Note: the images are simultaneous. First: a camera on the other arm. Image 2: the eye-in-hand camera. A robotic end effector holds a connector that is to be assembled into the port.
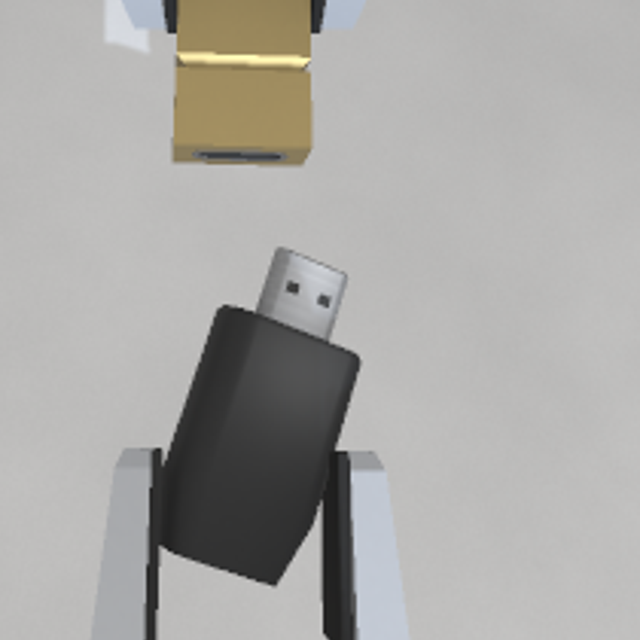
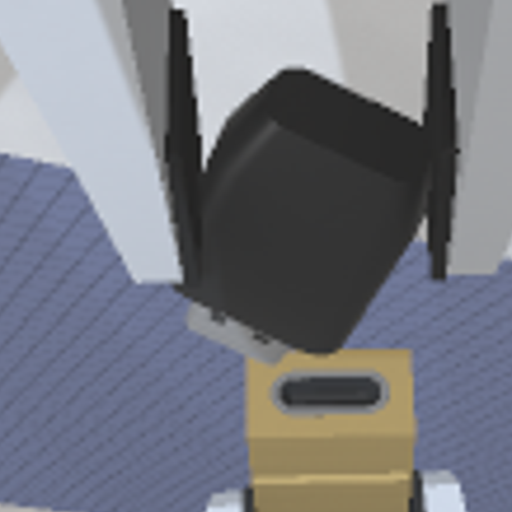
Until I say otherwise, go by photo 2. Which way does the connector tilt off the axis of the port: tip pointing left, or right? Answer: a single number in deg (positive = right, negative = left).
-18

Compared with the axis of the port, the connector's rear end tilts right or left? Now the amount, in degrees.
Right, 18°

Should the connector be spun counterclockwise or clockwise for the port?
Counterclockwise

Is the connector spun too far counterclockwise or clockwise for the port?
Clockwise

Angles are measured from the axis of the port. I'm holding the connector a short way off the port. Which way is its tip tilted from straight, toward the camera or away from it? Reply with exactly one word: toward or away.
toward

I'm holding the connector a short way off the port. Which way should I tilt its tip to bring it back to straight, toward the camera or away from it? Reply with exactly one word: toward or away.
away

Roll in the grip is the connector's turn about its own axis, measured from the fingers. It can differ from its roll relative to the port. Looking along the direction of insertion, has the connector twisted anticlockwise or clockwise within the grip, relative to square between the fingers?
clockwise

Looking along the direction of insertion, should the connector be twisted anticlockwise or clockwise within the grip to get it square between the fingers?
anticlockwise
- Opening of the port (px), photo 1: (240, 155)
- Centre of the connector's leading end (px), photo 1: (313, 261)
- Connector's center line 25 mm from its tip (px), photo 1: (230, 521)
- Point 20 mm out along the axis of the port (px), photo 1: (237, 359)
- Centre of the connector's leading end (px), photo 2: (234, 337)
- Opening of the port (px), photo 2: (330, 392)
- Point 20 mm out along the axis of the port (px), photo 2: (328, 273)
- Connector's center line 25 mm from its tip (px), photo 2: (332, 156)
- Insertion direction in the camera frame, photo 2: [0.00, 0.52, 0.85]
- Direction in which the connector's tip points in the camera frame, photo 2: [-0.31, 0.54, 0.78]
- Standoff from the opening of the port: 0.0105 m
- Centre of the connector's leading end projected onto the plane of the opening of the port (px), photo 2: (240, 395)
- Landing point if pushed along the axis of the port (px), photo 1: (312, 157)
